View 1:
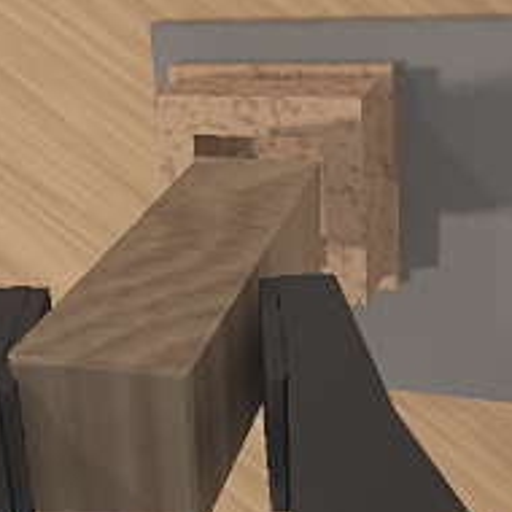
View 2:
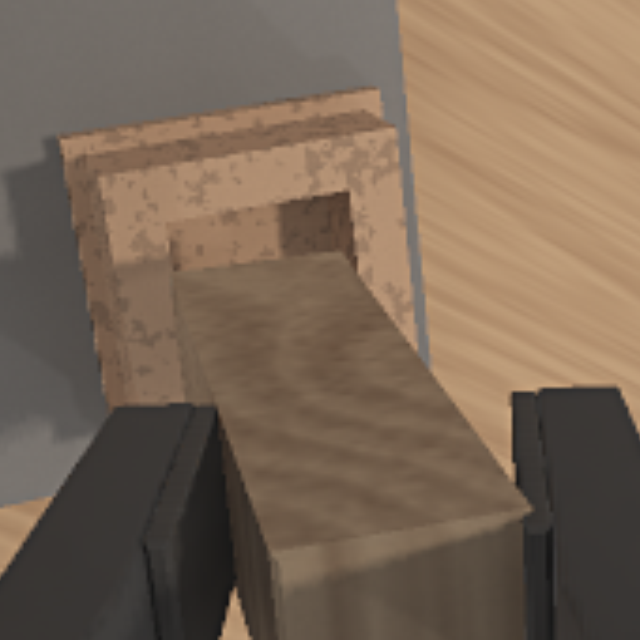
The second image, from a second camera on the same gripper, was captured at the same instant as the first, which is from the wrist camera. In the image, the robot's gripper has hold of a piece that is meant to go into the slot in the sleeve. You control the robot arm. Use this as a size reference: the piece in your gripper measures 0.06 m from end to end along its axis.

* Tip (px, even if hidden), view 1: [261, 216]
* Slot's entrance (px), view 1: [260, 200]
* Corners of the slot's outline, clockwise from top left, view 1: [192, 134], [321, 138], [327, 266], [204, 257]
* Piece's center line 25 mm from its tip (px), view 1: [211, 289]
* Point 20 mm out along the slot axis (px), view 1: [211, 251]
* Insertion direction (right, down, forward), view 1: [0.36, -0.39, 0.85]
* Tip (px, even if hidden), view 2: [263, 340]
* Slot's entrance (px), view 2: [271, 295]
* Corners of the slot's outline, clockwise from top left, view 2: [165, 222], [349, 189], [368, 362], [193, 400]
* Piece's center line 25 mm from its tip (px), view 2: [309, 437]
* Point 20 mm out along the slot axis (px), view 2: [324, 354]
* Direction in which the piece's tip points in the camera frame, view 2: [-0.27, -0.35, 0.90]
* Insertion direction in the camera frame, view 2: [-0.36, -0.33, 0.87]
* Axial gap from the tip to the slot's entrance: 10 mm
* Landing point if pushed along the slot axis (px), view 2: [240, 313]
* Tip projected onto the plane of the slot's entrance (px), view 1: [282, 193]
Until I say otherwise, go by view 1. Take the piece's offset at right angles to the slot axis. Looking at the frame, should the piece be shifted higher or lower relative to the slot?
Lower
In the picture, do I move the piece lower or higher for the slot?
Move it lower in the picture.
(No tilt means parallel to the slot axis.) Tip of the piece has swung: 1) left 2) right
1
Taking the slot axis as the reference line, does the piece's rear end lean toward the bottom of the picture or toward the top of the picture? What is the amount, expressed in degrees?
1 deg up
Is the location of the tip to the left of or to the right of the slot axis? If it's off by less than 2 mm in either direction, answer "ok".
Right
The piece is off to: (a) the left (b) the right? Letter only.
b
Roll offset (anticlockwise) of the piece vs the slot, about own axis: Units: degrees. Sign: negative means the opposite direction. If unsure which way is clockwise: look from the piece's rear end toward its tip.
-2
